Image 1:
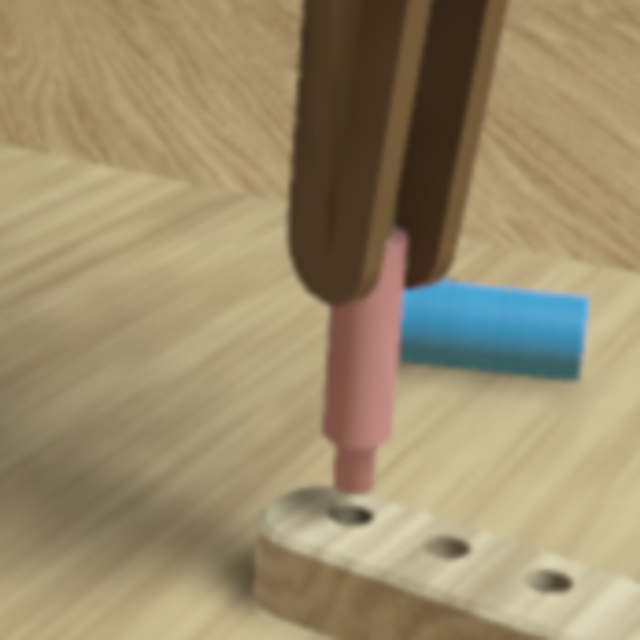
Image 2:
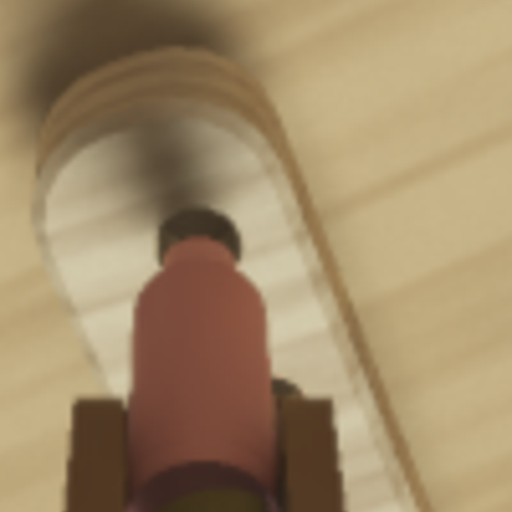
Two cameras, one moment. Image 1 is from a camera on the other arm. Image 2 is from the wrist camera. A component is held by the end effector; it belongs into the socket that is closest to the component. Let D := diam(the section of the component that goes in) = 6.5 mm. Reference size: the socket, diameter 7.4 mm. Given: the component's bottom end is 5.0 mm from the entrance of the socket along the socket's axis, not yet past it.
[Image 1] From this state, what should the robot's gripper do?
It's lined up and straight, so push it straight in.
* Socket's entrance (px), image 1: (351, 515)
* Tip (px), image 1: (352, 486)
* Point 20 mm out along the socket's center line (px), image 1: (359, 397)
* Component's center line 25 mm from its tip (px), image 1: (363, 336)
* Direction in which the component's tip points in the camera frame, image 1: [-0.06, 0.91, 0.41]
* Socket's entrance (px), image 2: (198, 247)
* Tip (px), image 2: (199, 271)
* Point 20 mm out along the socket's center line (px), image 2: (200, 355)
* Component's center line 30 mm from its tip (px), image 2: (201, 449)
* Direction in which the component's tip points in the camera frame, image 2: [0.00, -0.43, 0.90]
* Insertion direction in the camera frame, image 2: [0.00, -0.43, 0.90]
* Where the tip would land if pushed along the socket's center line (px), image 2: (198, 246)
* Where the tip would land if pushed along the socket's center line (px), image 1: (350, 514)
